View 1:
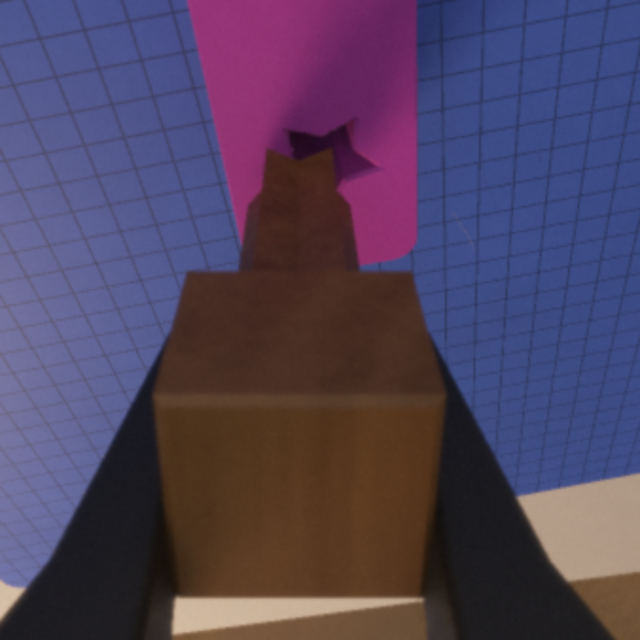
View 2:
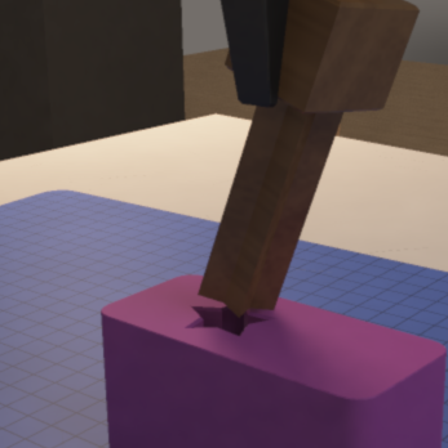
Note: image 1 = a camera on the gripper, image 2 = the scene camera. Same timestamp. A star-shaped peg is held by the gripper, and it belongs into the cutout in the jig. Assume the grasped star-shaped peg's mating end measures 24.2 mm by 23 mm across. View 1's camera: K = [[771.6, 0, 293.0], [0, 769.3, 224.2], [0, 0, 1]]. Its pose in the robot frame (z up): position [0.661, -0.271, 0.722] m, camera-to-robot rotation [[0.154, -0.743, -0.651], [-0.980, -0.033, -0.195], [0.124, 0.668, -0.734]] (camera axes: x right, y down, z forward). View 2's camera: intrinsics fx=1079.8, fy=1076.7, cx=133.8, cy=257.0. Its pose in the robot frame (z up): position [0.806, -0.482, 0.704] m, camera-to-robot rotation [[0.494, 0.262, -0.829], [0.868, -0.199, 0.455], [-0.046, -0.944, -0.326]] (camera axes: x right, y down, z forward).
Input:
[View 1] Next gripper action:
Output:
Tilt the star-shaped peg's tail end 3.9° right and 18.1° farther from the camera, pivoting on its leading end. Twist it 7.2° counterclockwise, as seen from its tail end. Move the star-shaped peg 7.2 mm right and 2.4 mm closer to the camera. Then push it straight in.
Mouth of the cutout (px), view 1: (324, 163)
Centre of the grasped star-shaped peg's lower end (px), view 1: (299, 189)
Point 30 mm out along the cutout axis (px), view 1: (347, 251)
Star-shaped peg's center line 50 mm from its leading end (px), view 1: (299, 298)
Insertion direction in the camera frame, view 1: [-0.12, -0.67, 0.73]
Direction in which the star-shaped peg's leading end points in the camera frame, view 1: [0.01, -0.43, 0.90]
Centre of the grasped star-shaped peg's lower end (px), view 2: (234, 296)
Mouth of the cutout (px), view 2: (227, 317)
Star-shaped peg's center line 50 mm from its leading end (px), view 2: (283, 149)
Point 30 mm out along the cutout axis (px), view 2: (225, 222)
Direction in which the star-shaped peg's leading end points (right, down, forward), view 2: [-0.24, 0.86, 0.46]
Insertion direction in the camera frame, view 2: [0.05, 0.94, 0.33]
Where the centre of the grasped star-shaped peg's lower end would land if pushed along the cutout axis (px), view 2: (234, 308)
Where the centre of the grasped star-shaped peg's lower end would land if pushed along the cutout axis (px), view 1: (296, 178)

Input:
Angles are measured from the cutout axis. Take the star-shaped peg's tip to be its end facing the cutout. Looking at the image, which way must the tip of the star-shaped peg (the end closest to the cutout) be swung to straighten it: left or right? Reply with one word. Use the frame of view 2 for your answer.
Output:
right

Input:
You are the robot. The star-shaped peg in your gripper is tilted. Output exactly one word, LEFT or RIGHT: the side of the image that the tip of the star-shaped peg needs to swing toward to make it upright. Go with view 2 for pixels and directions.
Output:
RIGHT
